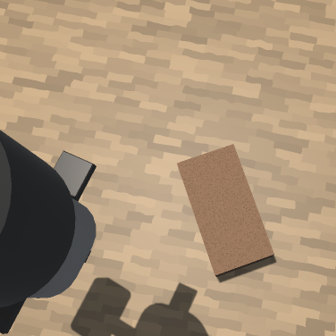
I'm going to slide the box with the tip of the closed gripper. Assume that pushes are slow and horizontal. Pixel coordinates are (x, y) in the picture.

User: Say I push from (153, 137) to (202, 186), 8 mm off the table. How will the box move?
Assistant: It slides along with almost no turn.
